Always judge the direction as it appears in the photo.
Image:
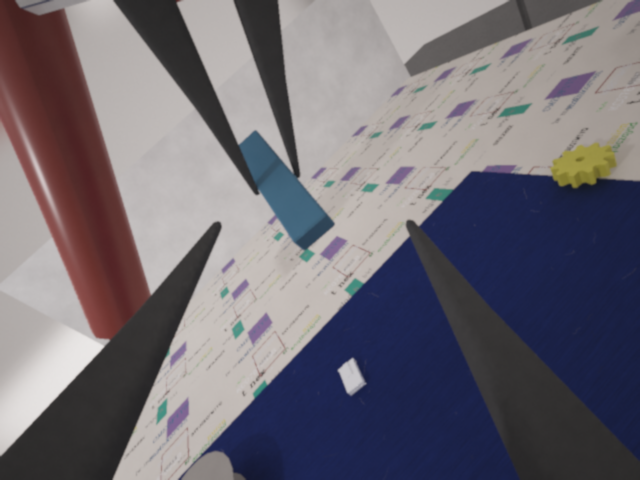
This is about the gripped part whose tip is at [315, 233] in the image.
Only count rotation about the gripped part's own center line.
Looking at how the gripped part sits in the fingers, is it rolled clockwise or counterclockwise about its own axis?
Counterclockwise
